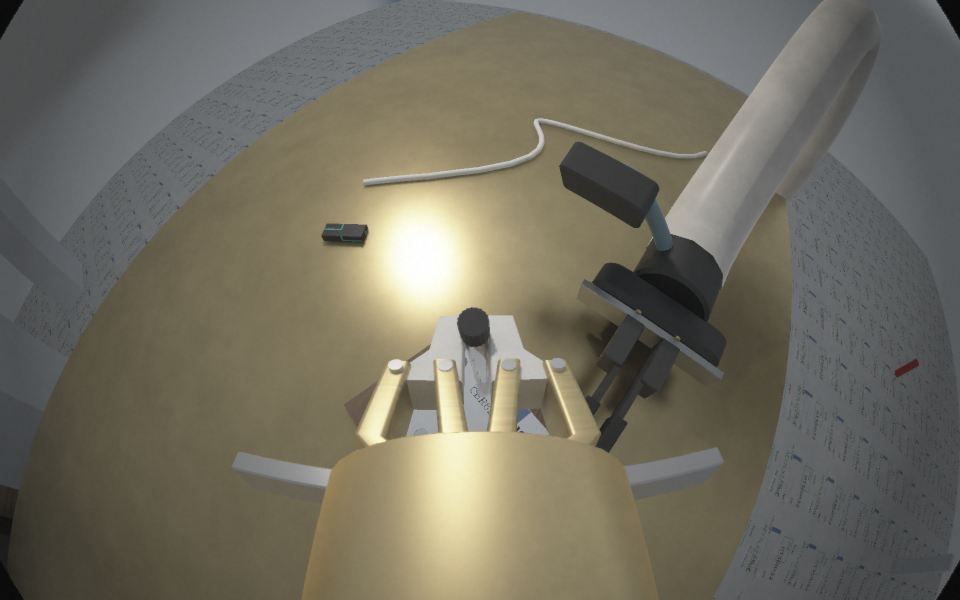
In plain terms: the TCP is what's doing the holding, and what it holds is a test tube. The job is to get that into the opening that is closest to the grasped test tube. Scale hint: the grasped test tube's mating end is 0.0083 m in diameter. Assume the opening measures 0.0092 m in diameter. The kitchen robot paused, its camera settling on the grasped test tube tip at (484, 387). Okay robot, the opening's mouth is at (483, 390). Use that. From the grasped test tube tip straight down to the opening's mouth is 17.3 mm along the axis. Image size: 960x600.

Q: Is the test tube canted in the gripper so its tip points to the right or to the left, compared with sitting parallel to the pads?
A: right
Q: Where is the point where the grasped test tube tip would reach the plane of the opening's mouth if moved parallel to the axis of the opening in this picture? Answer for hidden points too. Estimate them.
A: (484, 394)
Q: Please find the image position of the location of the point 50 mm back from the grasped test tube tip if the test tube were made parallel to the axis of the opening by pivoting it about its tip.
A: (487, 358)
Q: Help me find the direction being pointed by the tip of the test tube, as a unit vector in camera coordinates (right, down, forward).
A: [0.06, 0.48, 0.88]
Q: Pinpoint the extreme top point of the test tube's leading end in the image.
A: (484, 381)
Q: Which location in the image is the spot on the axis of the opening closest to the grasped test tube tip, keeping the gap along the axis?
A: (483, 382)
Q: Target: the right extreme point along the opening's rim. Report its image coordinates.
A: (490, 390)
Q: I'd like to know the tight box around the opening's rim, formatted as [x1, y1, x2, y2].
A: [475, 382, 490, 397]
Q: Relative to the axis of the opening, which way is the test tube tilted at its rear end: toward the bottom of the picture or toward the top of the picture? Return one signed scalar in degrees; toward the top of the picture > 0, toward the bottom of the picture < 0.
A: -0.3
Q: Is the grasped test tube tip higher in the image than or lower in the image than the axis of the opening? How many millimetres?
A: lower, 2.9 mm
